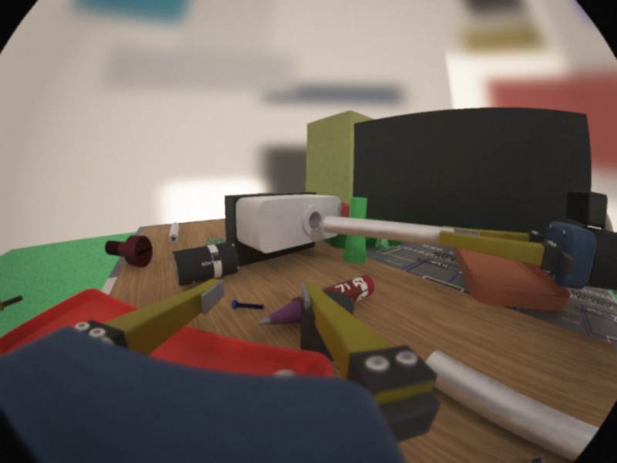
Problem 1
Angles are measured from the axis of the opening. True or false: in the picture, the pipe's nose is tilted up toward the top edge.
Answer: False
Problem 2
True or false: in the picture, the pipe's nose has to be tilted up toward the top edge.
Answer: True
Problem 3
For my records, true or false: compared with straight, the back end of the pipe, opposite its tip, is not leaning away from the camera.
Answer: False
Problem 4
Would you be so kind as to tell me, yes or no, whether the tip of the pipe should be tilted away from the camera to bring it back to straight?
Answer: Yes
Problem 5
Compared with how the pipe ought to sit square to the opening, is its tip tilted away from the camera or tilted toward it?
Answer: Toward it
